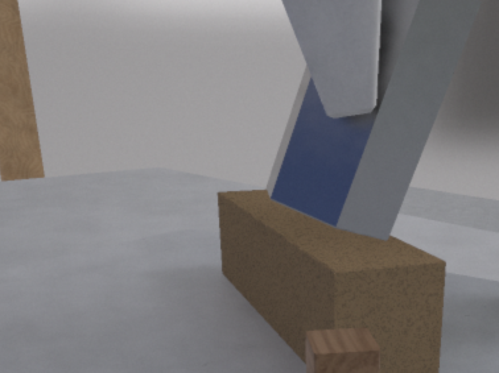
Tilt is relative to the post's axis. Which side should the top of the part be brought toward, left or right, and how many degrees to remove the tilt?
Left, 20.1°
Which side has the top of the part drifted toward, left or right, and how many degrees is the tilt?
Right, 20.1°
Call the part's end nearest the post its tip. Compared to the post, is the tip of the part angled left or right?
Left.
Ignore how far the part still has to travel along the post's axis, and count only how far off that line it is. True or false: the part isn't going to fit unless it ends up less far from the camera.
True
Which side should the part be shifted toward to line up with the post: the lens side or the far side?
the lens side
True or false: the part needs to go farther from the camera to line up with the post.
False
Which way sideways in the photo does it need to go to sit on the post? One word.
right
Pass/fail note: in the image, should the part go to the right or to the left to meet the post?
To the right
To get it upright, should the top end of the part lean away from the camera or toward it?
toward
